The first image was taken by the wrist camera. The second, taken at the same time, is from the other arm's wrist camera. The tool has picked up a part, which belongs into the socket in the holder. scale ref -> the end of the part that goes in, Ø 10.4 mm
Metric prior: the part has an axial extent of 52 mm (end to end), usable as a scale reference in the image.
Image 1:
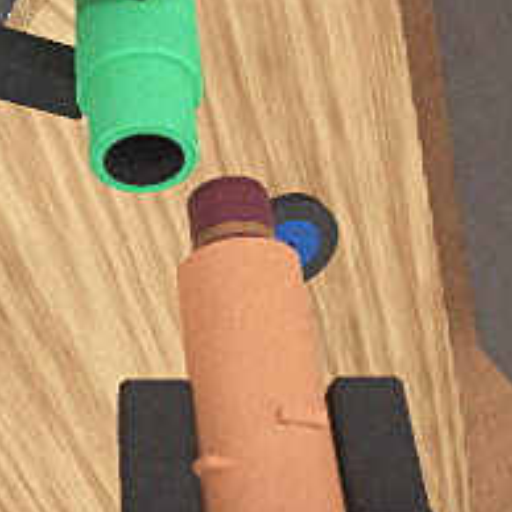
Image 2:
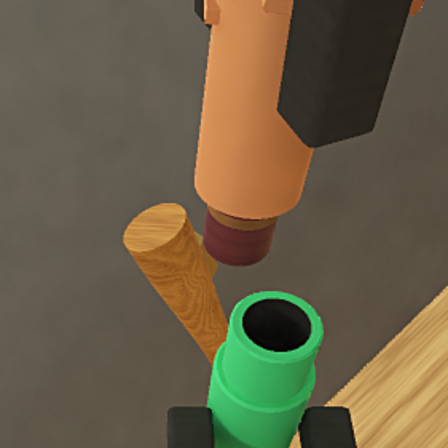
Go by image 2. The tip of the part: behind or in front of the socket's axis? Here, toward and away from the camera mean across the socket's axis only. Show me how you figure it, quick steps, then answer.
Image 2: tip at (235, 244), socket at (276, 324)
Image 1: tip at (226, 198), socket at (144, 160)
Let g be the gap along the axis, d the offset away from image 2's camera, and s the offset to the right in image 2
s ≈ -8.9 mm
In image 2 it looks 10.3 mm out along the axis: 0.66 g + 0.75 d + 0.05 s = 10.3
In image 1 it looks 10.2 mm across the axis (right is positive): 0.76 d - 0.65 s = 10.2
Solving: g = 9.7 mm, d = 5.8 mm
Answer: behind

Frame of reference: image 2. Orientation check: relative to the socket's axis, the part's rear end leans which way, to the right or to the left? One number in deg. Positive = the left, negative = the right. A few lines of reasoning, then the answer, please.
Tip at (235, 244)
30 mm back along its center line: (275, 41)
If it were straight, that would be at (268, 48)
The difference has a component of 5.1 px to the right
At about 8.73 px/mm, that's 5.1 / 8.73 = 0.6 mm
Its rear end leans asin(0.6 / 30) = 1° that way, so its tip points to the left
Answer: -1

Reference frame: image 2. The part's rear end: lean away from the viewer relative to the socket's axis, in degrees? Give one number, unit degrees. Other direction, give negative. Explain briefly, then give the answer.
If it were straight, the part would be seen about 47° from end-on
It's seen about 51° from end-on
Its rear end leans 51 - 47 = 4° away from the viewer, so its tip points toward the viewer
Answer: 4

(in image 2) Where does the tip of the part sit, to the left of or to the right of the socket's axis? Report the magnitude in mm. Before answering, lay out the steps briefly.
Tip at (235, 244), socket at (276, 324)
Gap along the axis ≈ 9.6 mm
Pushed straight in, it lands at (228, 287)
Its miss has a component of 54.6 px to the left
Scale that way ≈ 6.17 px/mm
Offset = 54.6 / 6.17 = 8.8 mm
Answer: 8.8 mm left
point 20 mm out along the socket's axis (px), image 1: (151, 284)
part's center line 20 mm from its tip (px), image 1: (247, 337)
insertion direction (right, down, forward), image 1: [-0.02, -0.85, 0.52]
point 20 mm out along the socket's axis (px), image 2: (303, 228)
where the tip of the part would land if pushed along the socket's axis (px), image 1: (220, 140)

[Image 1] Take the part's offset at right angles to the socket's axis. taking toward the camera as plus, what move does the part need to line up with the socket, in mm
-2.4 mm
